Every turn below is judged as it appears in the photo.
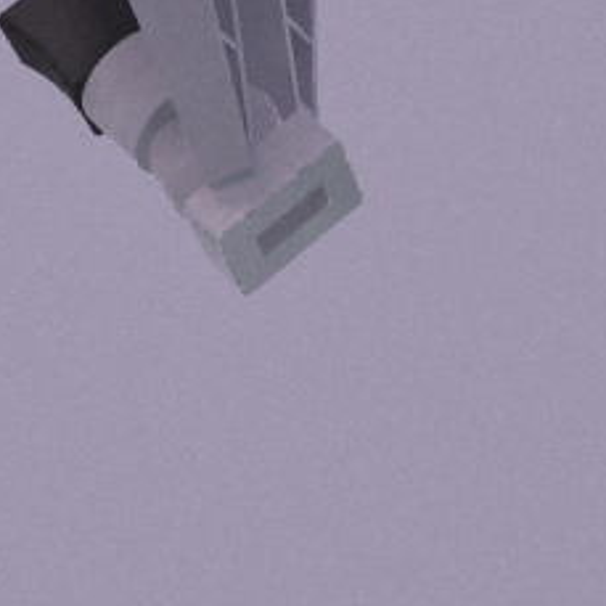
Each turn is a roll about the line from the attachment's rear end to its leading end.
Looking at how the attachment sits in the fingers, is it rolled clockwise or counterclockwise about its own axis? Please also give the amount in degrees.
clockwise, 16 degrees
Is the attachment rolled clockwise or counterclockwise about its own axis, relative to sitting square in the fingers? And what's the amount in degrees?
clockwise, 16 degrees
